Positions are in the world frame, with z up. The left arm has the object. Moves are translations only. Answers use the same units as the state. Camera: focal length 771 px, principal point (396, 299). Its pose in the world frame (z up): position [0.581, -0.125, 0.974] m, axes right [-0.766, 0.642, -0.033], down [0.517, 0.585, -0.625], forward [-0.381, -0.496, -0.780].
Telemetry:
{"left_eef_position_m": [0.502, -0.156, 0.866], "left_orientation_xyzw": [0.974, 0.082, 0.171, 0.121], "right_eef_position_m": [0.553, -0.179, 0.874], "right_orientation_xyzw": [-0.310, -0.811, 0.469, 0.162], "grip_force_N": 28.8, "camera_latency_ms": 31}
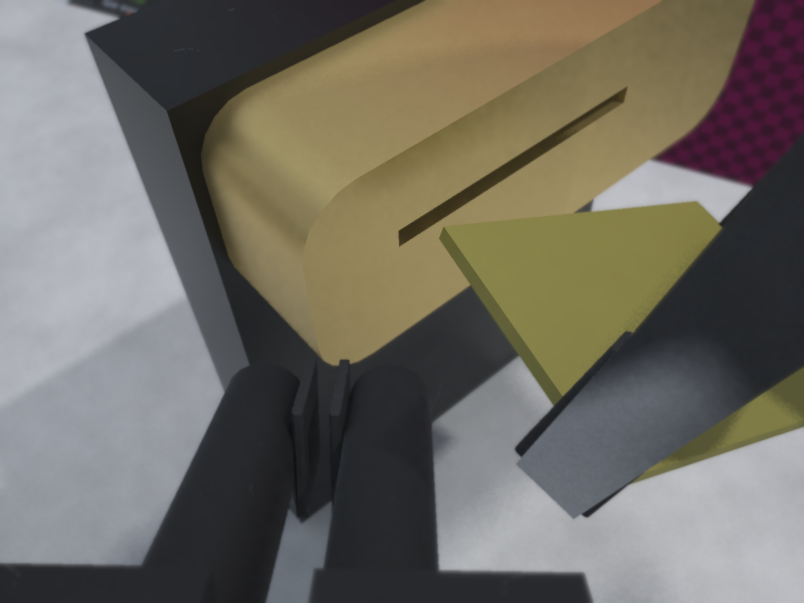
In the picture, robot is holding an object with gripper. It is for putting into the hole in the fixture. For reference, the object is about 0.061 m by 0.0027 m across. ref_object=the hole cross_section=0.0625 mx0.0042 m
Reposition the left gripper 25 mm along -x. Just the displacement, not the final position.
[-0.025, 0.000, 0.000]

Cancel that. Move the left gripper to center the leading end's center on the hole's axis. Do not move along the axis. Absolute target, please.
[0.501, -0.156, 0.868]
